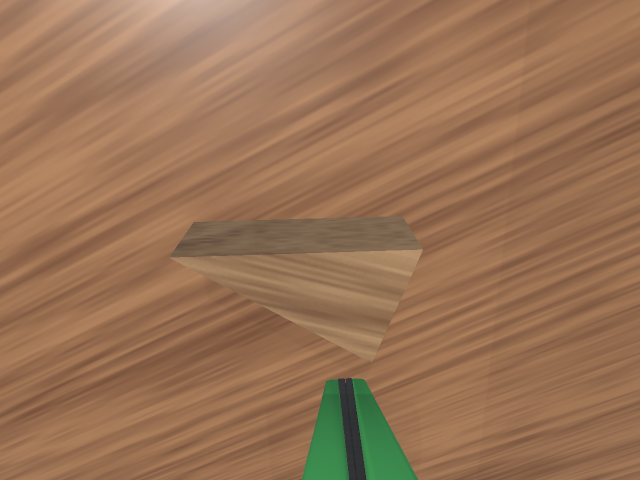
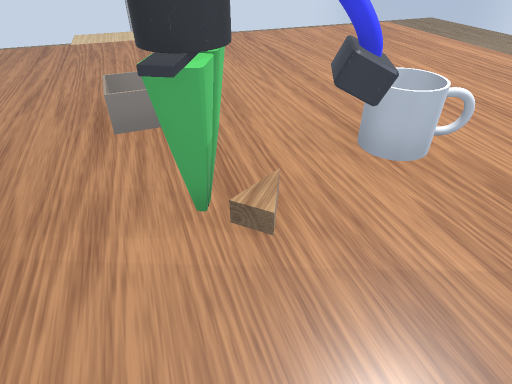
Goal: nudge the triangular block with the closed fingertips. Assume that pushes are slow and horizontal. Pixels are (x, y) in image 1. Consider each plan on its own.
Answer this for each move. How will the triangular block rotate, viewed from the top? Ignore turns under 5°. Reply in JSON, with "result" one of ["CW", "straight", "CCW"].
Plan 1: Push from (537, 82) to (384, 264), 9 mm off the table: {"result": "CW"}
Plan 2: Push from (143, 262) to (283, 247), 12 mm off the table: {"result": "CW"}
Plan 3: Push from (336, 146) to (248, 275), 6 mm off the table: {"result": "CCW"}
